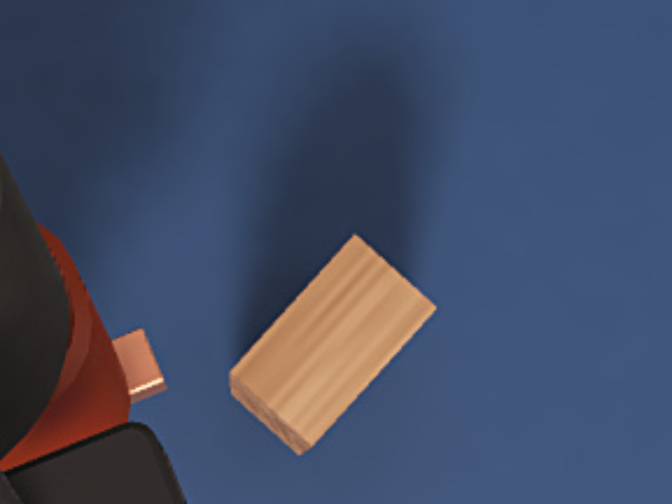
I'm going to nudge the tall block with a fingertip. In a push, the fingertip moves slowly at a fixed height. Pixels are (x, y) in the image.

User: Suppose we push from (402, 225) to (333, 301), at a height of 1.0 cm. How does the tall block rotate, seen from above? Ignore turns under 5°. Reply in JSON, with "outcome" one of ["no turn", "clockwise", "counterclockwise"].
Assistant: {"outcome": "counterclockwise"}
